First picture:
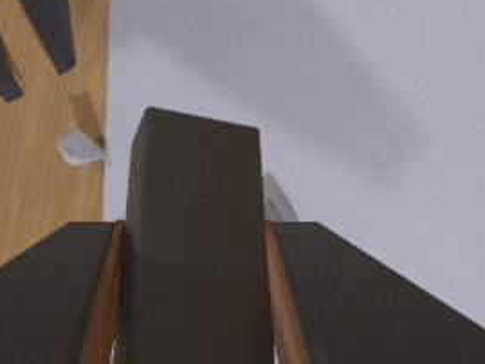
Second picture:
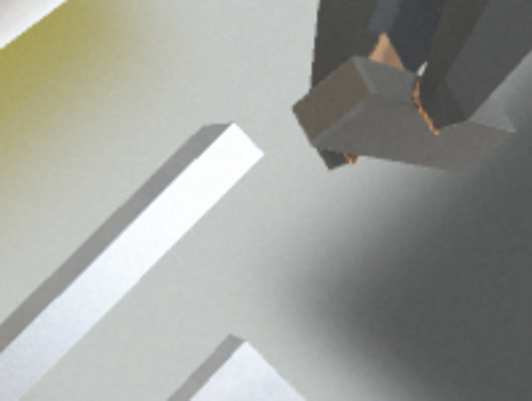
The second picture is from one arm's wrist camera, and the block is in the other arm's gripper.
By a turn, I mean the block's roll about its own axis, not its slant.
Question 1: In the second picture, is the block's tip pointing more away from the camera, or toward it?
Toward

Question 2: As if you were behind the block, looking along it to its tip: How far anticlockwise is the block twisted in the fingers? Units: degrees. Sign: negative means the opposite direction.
-16.3
